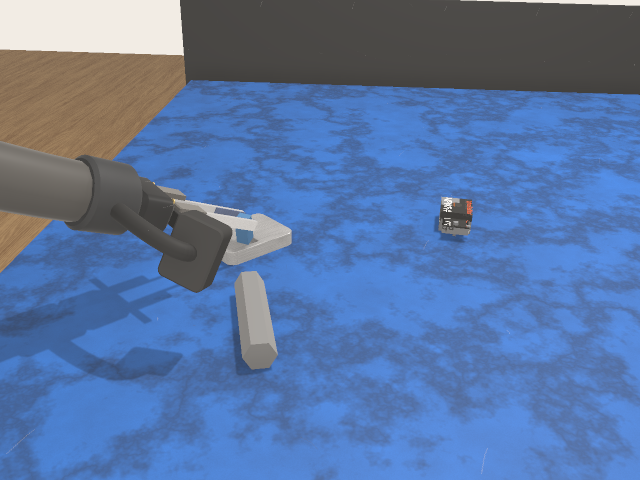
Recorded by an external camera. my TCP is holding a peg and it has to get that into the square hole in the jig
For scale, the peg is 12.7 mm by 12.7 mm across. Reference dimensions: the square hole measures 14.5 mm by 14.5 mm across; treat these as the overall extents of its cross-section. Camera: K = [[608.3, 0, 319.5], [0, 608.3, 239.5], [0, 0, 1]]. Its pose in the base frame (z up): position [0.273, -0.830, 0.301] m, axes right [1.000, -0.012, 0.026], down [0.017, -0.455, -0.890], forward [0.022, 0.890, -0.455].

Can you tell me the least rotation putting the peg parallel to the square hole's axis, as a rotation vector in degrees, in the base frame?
[-15, 1, 0]

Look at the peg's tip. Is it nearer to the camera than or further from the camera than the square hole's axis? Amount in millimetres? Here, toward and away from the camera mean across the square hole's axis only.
Unclear from this view: somewhere between 8 mm nearer and 2 mm further. I'd look again from closer, or from another side.

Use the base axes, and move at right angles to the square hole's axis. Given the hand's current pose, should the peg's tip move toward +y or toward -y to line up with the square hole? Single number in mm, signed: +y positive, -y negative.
3

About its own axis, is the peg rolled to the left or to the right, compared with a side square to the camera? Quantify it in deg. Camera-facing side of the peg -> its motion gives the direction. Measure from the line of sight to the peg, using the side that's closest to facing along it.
Can't tell exactly from this view: somewhere between 51 degrees left and 14 degrees left. I'd look again from closer, or from another side.

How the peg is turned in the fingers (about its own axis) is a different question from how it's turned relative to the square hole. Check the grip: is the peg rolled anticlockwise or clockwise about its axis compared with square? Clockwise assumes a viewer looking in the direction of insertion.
anticlockwise

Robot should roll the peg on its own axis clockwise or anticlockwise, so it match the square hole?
clockwise

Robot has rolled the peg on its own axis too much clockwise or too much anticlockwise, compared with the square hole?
anticlockwise

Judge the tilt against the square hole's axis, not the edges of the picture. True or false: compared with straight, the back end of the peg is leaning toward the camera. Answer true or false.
true

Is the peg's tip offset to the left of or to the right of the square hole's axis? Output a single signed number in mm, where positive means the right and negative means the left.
-4

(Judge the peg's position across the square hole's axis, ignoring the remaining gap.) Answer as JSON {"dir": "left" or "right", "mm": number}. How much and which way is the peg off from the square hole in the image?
{"dir": "left", "mm": 4}
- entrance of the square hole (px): (248, 240)
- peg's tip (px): (245, 239)
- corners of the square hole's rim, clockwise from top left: (239, 239), (250, 235), (258, 240), (247, 244)
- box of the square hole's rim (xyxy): [239, 235, 258, 244]
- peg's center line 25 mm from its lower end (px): (243, 221)
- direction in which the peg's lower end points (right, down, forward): [-0.01, 0.74, 0.68]
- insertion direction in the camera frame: [-0.03, 0.89, 0.45]
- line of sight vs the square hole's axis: 63 degrees
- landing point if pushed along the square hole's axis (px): (245, 241)
